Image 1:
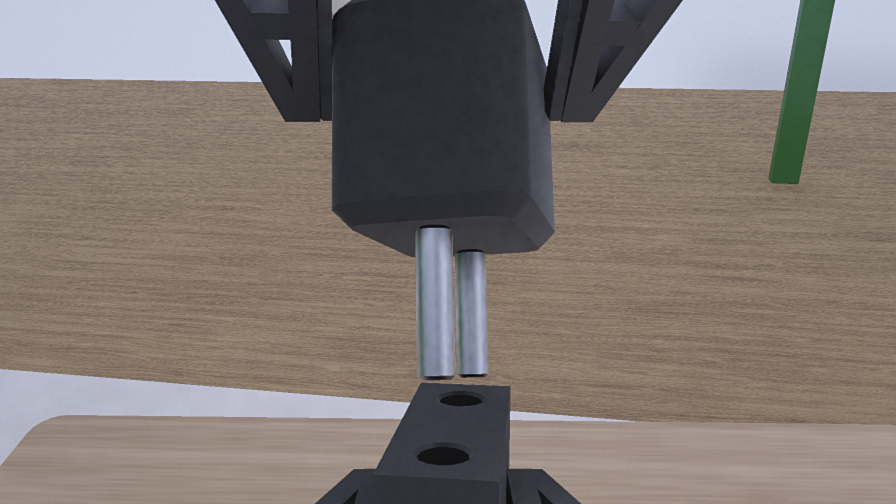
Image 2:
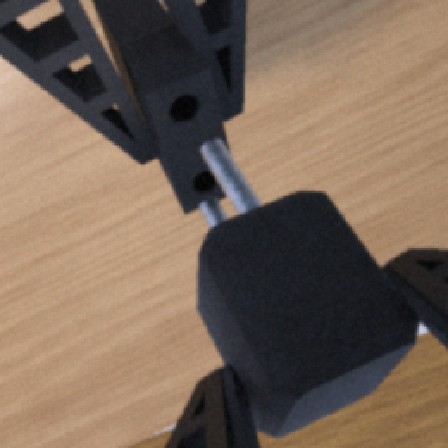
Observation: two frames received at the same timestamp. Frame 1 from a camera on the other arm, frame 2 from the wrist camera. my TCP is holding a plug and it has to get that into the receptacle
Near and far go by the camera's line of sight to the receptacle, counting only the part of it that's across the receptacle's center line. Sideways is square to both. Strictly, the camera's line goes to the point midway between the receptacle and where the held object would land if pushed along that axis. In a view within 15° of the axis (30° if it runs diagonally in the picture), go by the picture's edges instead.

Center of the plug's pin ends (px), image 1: [456, 378]
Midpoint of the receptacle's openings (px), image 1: [453, 423]
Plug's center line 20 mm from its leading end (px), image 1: [453, 221]
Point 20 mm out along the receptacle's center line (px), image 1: [454, 258]
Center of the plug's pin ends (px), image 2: [208, 175]
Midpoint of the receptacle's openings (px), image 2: [196, 148]
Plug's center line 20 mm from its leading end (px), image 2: [258, 259]
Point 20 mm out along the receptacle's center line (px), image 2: [235, 213]
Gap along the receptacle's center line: 4.3 mm
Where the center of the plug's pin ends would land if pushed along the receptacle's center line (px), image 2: [201, 162]
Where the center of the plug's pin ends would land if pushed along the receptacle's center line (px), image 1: [456, 412]

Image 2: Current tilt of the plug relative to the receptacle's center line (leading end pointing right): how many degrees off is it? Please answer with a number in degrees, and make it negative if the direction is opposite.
0

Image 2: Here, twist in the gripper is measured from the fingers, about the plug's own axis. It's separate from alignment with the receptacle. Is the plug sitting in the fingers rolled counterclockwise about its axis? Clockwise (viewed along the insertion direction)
No

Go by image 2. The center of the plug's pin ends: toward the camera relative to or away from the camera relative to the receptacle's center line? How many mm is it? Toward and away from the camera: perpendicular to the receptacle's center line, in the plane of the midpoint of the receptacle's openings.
3.9 mm away

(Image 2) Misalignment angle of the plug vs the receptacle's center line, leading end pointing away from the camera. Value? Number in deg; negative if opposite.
-16

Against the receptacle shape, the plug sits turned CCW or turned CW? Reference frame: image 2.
CW

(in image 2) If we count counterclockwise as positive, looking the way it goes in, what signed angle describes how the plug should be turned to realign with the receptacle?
8°

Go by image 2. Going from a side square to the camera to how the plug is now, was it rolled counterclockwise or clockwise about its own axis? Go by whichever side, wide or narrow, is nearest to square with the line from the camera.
Clockwise

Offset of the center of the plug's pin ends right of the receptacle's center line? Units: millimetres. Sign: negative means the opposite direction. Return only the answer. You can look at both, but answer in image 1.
0.4

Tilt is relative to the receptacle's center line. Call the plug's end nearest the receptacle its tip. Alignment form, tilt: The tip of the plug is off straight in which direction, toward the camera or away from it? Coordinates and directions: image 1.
The tip is off straight by 16° toward the camera.

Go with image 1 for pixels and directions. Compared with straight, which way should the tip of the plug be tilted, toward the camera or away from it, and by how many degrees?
Away from the camera, 16°
